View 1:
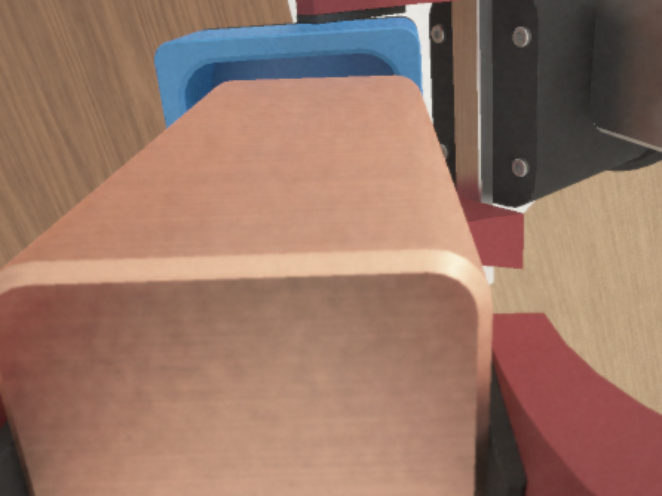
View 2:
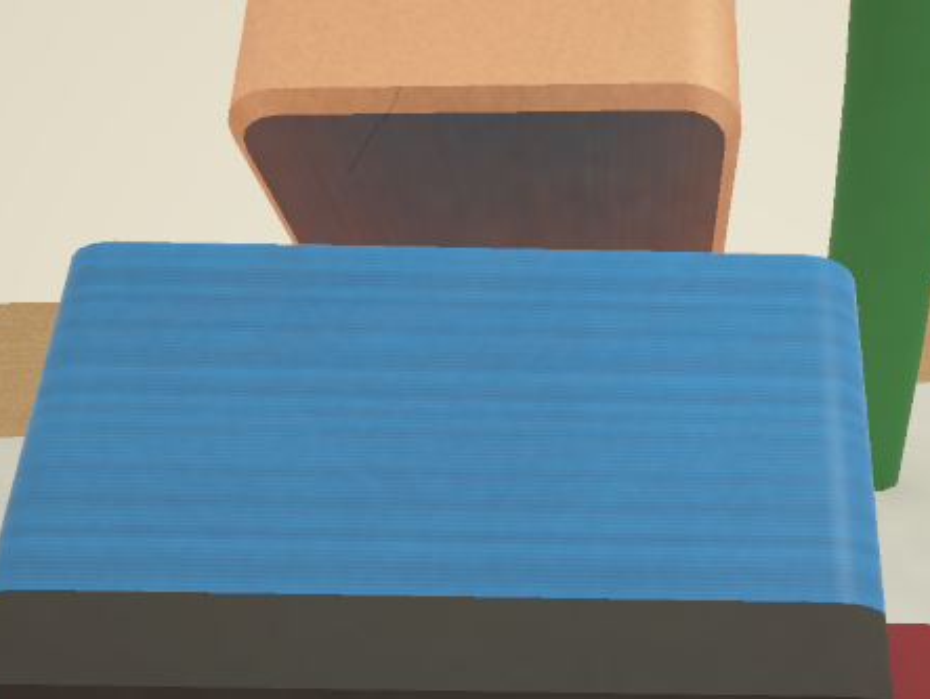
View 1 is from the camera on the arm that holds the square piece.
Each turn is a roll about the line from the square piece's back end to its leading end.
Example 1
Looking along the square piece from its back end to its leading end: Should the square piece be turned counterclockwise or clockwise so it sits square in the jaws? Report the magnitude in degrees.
2 degrees clockwise

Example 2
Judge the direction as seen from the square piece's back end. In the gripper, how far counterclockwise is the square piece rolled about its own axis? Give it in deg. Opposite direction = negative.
2

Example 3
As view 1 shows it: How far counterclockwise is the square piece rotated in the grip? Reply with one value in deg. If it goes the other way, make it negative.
2

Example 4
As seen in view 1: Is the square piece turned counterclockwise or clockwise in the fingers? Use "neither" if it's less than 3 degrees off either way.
neither
